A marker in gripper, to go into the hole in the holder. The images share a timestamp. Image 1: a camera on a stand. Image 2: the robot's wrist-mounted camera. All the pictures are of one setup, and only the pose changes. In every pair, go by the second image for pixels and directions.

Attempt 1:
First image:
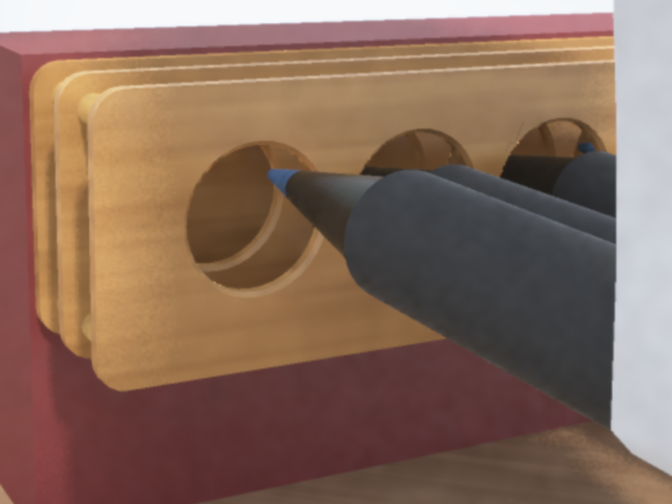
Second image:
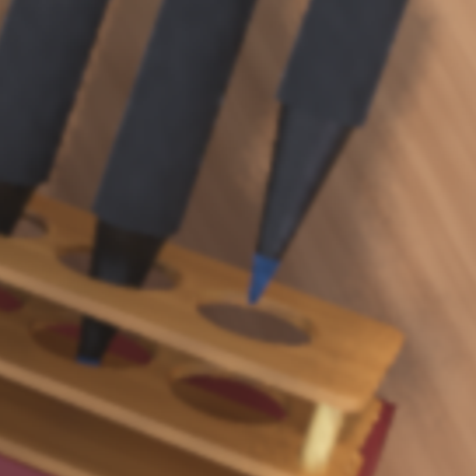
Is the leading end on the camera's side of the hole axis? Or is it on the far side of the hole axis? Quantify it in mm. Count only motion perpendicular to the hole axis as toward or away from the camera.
8.0 mm to the camera's side
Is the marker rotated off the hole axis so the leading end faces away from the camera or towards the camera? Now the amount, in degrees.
0°
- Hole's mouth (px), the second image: [257, 316]
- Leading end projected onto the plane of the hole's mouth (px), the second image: [243, 328]

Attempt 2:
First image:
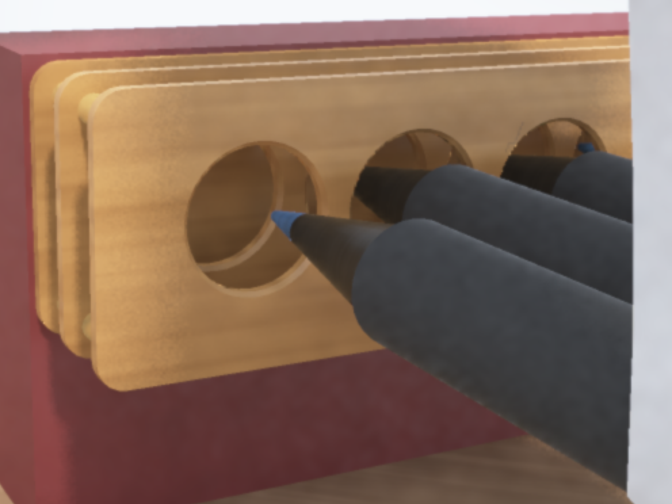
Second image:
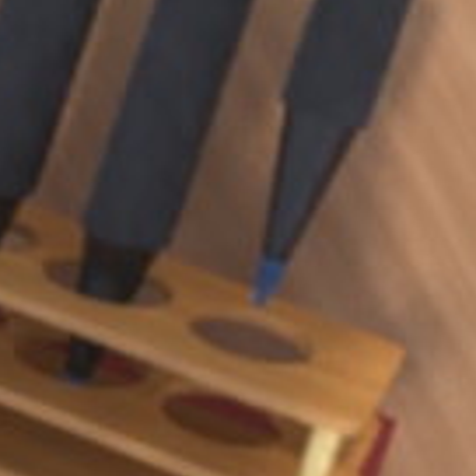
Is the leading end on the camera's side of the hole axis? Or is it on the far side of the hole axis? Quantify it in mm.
2.1 mm to the camera's side
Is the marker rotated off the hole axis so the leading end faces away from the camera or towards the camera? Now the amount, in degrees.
0°
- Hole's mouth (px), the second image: [251, 333]
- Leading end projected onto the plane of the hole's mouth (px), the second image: [248, 337]

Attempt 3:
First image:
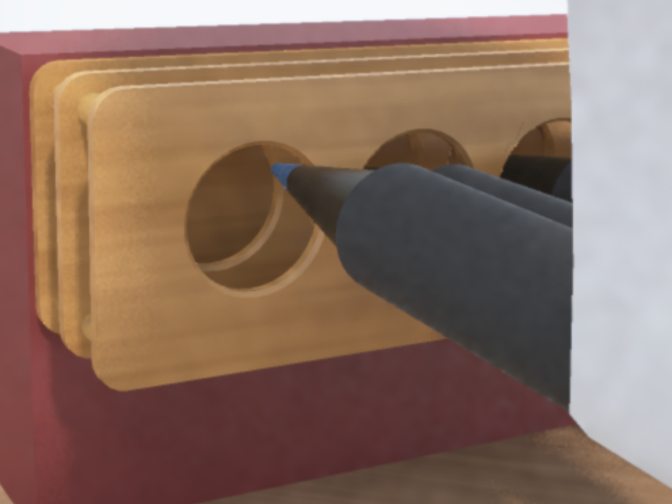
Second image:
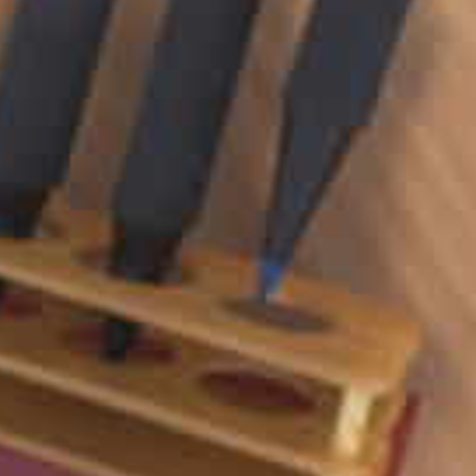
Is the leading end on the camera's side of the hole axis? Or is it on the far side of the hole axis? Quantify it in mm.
7.6 mm to the camera's side
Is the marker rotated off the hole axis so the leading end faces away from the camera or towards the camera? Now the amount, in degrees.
1° away
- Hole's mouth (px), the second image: [279, 308]
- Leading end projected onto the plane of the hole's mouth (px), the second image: [255, 316]

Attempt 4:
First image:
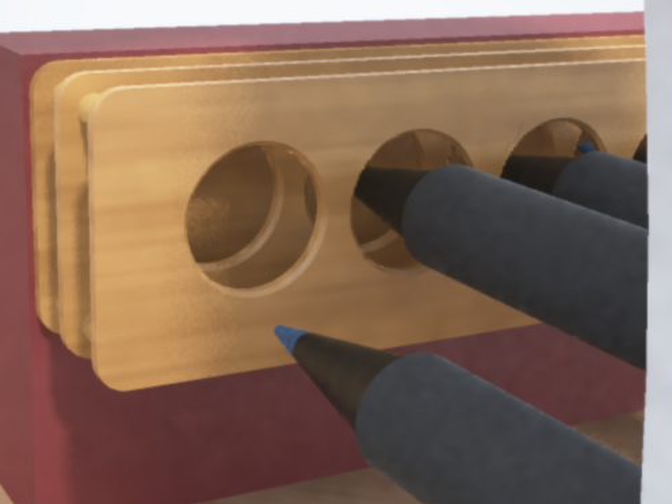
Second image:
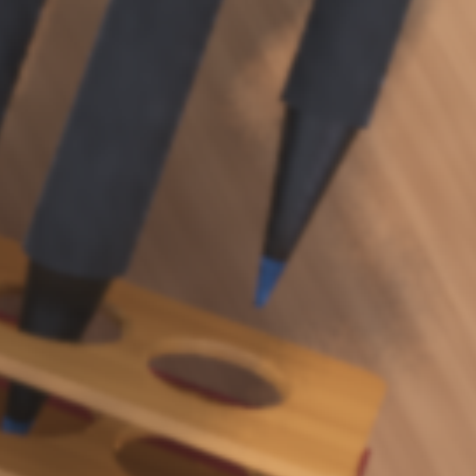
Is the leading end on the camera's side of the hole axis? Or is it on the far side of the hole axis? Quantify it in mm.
15.2 mm to the far side
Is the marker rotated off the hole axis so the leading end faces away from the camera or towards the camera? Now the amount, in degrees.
0°
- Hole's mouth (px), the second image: [219, 371]
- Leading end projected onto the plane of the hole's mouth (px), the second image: [245, 344]
